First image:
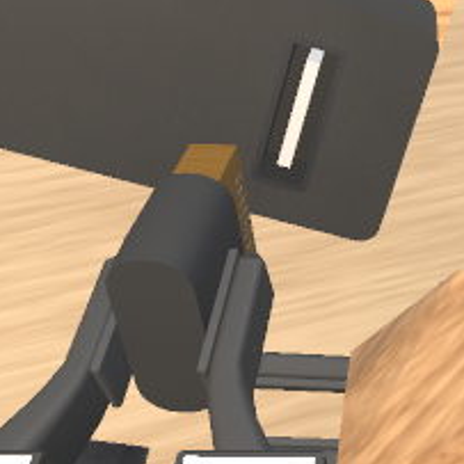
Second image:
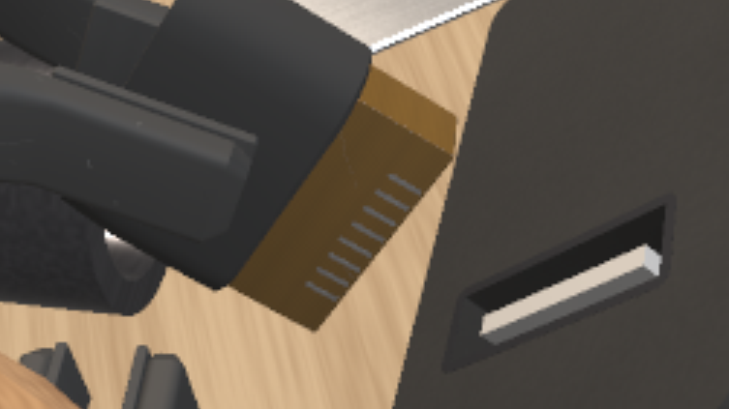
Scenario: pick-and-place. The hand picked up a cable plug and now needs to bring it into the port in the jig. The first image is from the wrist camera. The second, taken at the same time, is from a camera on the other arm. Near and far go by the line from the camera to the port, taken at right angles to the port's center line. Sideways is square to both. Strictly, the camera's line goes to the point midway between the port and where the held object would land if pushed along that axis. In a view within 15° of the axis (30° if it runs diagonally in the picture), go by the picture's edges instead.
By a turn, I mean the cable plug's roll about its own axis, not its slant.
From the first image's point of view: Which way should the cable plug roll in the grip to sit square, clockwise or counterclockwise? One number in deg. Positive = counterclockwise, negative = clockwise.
0

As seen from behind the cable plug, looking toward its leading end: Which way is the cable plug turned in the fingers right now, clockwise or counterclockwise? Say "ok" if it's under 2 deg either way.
ok
